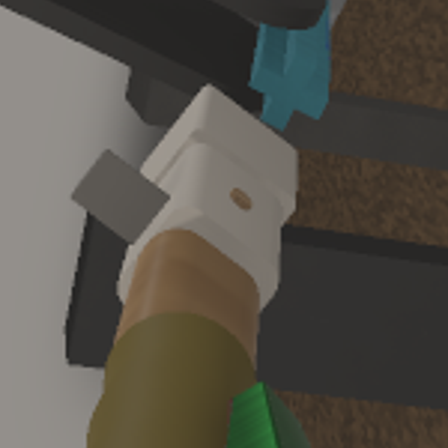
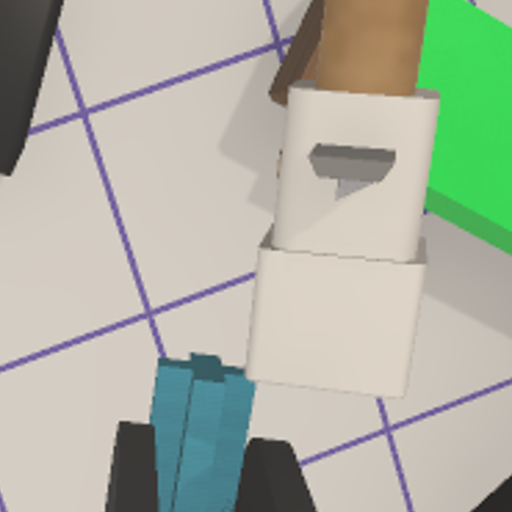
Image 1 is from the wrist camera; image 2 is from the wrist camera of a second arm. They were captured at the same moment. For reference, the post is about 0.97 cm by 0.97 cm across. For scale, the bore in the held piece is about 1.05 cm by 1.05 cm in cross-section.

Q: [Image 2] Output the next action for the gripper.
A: Tilt the held piece's tail end 3° right, pivoting on its leading end. Roll it 11° counterclockwise, as seen from its tail end. Move the held piece 11.5 mm left and 2.7 mm farther from the camera. Then guide it straight on.
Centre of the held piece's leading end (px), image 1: (219,160)
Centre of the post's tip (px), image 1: (289,93)
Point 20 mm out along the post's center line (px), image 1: (280,180)
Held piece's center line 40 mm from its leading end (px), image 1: (180,381)
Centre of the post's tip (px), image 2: (207,367)
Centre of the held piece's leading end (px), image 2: (328,370)
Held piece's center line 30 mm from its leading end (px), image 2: (372,39)
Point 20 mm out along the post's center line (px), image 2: (240,163)
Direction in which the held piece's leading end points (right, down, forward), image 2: [-0.06, 0.93, 0.36]
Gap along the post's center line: 2.4 mm
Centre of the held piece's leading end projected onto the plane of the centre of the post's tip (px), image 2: (323,394)
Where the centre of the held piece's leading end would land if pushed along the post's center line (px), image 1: (221,150)
